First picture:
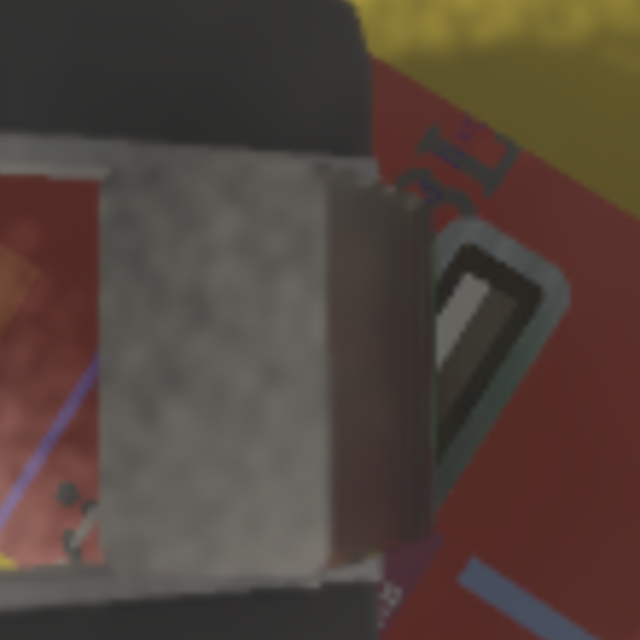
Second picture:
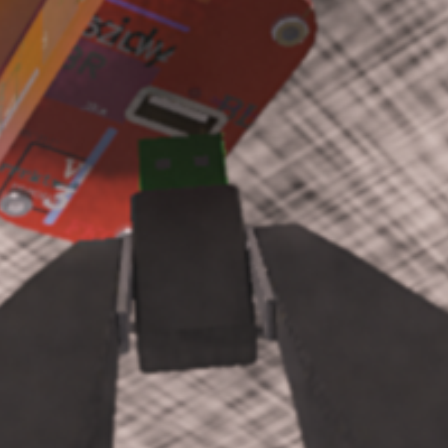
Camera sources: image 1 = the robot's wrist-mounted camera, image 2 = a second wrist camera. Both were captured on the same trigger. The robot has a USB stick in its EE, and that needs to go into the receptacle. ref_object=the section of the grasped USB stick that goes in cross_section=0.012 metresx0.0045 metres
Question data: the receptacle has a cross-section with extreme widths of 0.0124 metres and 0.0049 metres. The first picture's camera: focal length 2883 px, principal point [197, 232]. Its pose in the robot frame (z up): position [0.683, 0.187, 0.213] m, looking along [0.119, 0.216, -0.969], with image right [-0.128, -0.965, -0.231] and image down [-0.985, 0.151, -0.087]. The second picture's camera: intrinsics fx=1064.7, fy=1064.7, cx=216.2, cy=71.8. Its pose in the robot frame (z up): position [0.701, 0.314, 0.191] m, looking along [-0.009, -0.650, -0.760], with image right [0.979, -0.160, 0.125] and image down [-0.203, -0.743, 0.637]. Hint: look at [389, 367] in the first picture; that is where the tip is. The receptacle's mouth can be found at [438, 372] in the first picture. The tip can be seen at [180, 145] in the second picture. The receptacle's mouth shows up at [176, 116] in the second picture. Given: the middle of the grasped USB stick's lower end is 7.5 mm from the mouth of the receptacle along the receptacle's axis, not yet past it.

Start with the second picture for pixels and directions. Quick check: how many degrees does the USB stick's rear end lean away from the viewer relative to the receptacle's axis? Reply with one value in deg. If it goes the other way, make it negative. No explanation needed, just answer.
-1
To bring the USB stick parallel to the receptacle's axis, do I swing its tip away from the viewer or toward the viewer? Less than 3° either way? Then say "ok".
ok
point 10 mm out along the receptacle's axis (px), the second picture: [183, 163]
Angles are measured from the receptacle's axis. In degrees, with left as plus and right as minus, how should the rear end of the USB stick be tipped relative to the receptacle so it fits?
-2°
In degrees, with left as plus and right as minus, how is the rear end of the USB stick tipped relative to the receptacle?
+2°
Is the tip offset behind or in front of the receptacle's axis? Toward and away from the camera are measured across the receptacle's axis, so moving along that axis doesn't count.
in front
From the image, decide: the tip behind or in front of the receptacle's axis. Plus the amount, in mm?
in front, 1.2 mm
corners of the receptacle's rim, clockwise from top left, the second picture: [148, 91], [220, 118], [203, 140], [132, 114]
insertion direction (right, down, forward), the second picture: [-0.13, -0.64, 0.76]
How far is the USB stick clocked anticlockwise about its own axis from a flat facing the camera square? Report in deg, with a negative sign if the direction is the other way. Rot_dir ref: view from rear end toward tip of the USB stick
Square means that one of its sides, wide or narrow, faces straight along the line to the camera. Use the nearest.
-1
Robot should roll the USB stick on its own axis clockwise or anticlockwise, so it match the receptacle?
clockwise
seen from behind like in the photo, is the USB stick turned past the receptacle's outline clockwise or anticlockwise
anticlockwise
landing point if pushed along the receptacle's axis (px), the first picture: [414, 374]
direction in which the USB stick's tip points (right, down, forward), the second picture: [-0.08, -0.63, 0.77]
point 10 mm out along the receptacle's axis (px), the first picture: [405, 363]
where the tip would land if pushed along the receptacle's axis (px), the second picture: [175, 110]
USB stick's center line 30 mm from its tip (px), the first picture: [243, 368]
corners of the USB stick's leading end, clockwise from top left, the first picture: [340, 238], [436, 236], [438, 498], [342, 497]
